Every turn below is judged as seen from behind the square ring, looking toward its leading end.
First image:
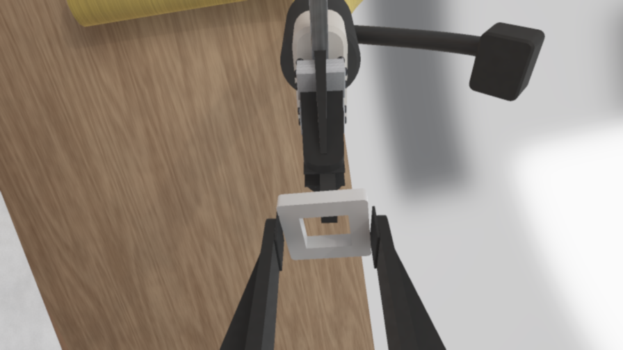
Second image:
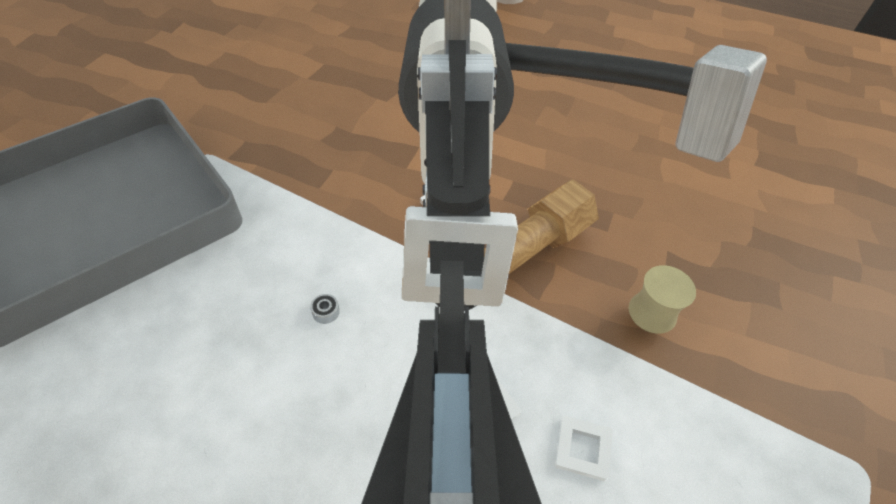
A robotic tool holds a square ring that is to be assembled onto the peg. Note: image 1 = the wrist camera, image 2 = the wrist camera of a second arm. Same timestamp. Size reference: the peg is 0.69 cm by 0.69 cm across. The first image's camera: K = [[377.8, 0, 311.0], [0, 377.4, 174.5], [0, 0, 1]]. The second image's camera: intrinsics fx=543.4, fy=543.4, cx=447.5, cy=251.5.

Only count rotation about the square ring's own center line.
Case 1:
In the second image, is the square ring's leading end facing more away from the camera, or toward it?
toward
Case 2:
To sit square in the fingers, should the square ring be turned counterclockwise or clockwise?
clockwise
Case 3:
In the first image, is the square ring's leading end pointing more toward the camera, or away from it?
away
